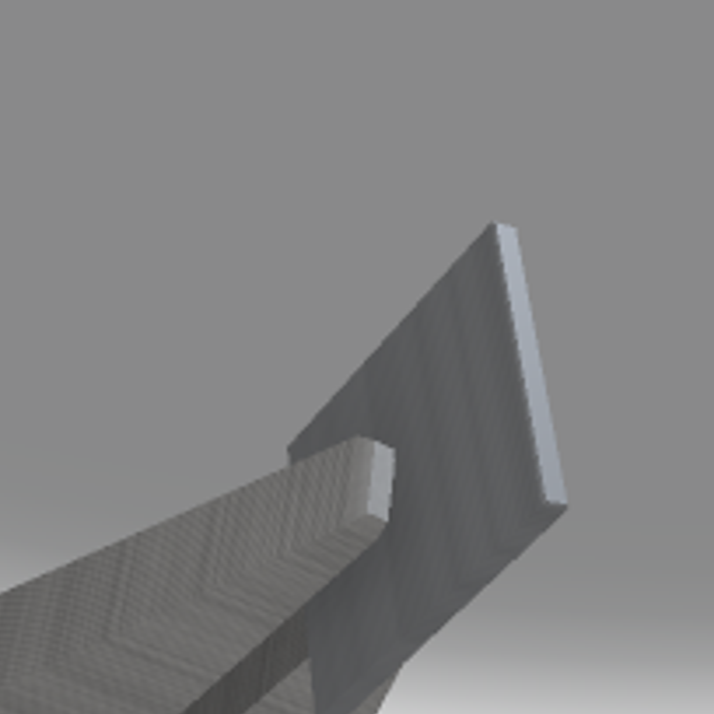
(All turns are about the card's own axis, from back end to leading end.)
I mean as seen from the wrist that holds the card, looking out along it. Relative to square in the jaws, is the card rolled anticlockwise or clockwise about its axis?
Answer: Clockwise
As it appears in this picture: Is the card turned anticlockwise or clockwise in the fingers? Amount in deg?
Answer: 12.9 degrees anticlockwise
